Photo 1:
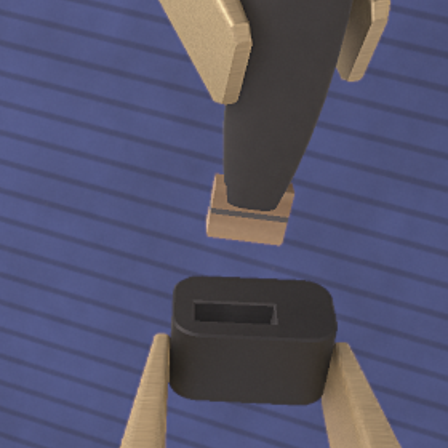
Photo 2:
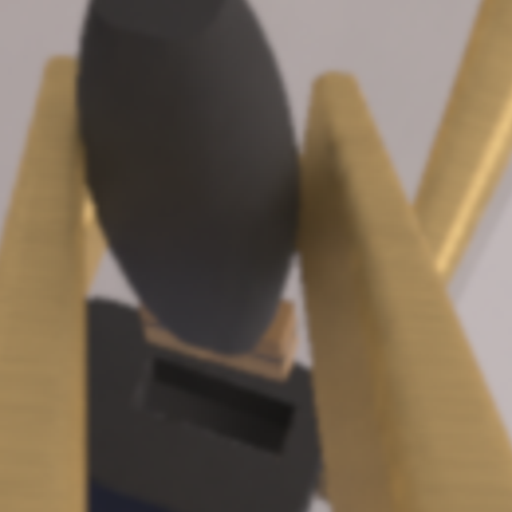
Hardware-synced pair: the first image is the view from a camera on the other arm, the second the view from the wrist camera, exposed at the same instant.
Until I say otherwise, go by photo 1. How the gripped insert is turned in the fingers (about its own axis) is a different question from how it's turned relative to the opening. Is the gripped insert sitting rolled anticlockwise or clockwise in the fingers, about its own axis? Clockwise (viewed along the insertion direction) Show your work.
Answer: Across its tip, its midline runs from (207, 231) to (278, 240)
Square in the fingers, that would run from (209, 236) to (275, 234)
So it's rolled about 18° clockwise
Answer: Clockwise

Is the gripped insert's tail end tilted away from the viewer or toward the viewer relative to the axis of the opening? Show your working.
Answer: If it were straight, the gripped insert would be seen about 58° from end-on
It's seen about 63° from end-on
Its tail end leans 63 - 58 = 5° away from the viewer, so its tip points toward the viewer
Answer: Away

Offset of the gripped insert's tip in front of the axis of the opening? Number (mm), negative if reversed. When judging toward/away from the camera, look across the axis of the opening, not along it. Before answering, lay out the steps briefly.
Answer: Photo 1: tip at (243, 235), opening at (234, 312)
Photo 2: tip at (223, 342), opening at (215, 403)
Let g be the gap along the axis, d the offset away from photo 1's camera, and s the offset to the right in photo 1
s ≈ 0.0 mm
In photo 1 it looks 13.2 mm out along the axis: 0.8 g + 0.6 d = 13.2
In photo 2 it looks 5.6 mm out along the axis: 0.37 g - 0.89 d + 0.27 s = 5.6
Solving: g = 16.2 mm, d = 0.4 mm
Answer: -0.4

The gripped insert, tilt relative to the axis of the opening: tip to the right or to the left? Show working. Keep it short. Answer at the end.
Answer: Tip at (243, 235)
30 mm back along its center line: (282, 59)
If it were straight, that would be at (262, 62)
The difference has a component of 19.5 px to the right
At about 6.77 px/mm, that's 19.5 / 6.77 = 2.9 mm
Its tail end leans asin(2.9 / 30) = 6° that way, so its tip points to the left
Answer: Left

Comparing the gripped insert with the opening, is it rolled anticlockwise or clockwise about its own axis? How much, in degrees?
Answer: Anticlockwise, 1°

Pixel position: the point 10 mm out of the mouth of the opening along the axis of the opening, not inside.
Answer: (239, 266)

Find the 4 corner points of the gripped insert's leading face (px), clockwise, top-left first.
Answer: (207, 226), (277, 235), (279, 245), (207, 236)

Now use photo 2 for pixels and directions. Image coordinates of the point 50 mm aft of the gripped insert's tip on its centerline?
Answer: (175, 80)

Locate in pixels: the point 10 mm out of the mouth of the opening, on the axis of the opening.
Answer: (221, 364)

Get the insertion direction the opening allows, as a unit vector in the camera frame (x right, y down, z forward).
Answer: [0.09, 0.47, 0.88]

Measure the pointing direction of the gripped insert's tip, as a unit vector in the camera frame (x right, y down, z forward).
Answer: [0.20, 0.45, 0.87]

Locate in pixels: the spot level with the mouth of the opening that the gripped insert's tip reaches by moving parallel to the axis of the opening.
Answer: (214, 407)

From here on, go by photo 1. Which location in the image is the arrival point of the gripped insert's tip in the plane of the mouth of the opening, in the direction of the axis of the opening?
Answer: (234, 310)

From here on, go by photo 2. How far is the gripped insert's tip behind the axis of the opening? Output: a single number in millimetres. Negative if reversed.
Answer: -0.4
